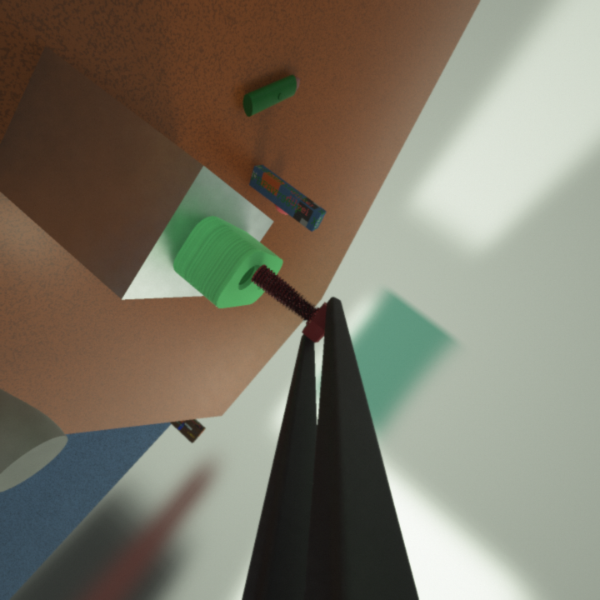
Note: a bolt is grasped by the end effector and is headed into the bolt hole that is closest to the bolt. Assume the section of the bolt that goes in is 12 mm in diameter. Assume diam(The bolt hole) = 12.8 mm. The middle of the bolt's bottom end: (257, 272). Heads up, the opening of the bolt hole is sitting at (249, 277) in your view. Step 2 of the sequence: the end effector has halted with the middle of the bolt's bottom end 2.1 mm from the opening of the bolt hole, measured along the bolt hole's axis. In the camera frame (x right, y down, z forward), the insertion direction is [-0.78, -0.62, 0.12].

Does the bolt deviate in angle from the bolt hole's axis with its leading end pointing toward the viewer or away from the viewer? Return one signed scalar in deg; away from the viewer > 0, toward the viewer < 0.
-6
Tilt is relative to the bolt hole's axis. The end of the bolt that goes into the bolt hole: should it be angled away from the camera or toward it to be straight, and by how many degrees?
Away from the camera, 6°
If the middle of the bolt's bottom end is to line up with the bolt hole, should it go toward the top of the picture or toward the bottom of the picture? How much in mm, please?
Down, 4.9 mm
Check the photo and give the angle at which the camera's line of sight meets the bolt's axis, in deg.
77°
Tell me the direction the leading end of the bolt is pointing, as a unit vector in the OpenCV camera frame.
[-0.79, -0.62, 0.02]
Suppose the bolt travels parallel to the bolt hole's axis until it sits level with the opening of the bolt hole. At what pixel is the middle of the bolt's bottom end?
(255, 270)
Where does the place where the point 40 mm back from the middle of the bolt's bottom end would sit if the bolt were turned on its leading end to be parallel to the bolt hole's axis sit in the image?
(316, 319)
